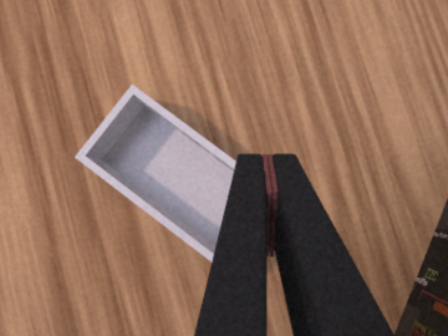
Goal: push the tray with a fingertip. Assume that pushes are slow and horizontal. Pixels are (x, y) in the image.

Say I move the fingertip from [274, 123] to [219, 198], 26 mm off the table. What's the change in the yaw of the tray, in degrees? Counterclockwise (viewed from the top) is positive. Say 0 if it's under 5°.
-33
